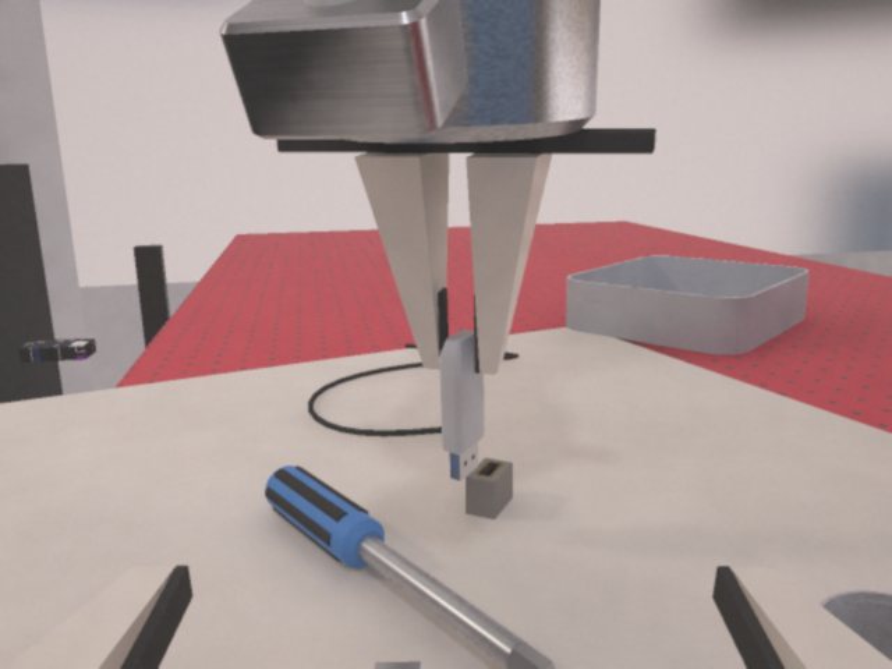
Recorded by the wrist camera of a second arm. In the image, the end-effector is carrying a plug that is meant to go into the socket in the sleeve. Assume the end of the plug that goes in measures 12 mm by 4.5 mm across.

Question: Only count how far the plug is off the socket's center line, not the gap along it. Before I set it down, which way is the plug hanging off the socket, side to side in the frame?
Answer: Left
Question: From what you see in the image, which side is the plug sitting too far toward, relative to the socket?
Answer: The left
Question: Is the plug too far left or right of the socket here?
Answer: left
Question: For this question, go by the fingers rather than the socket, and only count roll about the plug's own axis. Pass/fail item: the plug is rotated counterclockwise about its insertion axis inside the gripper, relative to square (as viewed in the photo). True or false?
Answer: False
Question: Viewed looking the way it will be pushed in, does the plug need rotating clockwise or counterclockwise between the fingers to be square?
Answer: counterclockwise
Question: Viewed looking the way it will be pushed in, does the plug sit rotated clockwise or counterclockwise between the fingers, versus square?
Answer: clockwise
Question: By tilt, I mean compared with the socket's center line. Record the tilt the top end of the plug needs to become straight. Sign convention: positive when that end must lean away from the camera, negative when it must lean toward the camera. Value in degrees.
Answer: 6°
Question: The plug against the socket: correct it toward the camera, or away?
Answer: away
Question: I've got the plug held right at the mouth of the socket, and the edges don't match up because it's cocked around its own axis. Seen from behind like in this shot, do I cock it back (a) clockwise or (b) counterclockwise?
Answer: b
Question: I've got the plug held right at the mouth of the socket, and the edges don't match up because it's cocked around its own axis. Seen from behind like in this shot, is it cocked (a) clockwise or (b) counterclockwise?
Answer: a
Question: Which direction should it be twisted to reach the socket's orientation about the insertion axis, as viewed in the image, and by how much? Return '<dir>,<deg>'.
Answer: counterclockwise,8
